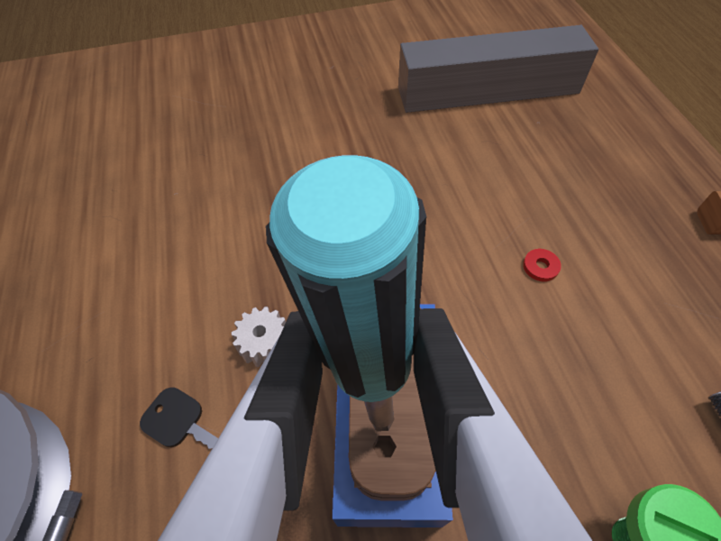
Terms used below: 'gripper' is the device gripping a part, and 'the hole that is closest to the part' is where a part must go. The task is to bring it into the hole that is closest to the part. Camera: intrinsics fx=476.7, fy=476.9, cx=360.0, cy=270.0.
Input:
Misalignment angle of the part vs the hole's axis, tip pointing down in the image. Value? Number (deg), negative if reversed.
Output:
-4

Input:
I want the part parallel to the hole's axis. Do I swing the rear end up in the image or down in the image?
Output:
Up

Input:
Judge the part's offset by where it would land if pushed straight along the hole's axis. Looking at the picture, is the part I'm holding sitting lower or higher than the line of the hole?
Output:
higher

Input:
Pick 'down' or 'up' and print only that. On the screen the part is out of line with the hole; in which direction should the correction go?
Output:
down

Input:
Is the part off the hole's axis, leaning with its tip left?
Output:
No

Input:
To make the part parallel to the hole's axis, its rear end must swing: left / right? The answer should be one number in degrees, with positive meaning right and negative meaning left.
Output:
3

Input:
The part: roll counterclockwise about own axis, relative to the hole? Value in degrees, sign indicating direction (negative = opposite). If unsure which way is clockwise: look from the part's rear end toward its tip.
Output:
1
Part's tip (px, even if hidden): [382, 420]
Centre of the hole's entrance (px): [384, 446]
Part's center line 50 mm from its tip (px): [374, 381]
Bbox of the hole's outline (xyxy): [373, 435, 396, 457]
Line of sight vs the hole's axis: 13°
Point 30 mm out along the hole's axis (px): [386, 424]
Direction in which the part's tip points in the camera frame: [0.08, 0.48, 0.87]
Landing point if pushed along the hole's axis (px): [381, 429]
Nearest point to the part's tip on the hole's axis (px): [385, 438]
